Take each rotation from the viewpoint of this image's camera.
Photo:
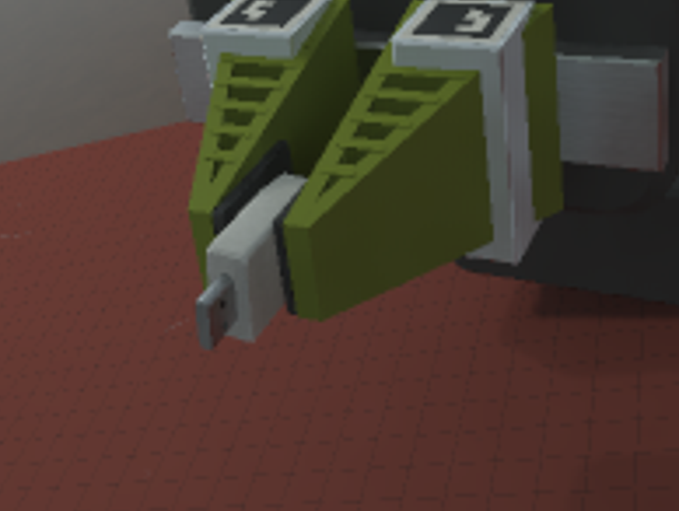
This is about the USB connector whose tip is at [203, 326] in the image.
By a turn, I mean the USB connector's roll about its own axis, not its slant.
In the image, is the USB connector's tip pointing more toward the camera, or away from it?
toward

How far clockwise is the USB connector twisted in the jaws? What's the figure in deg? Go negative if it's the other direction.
5
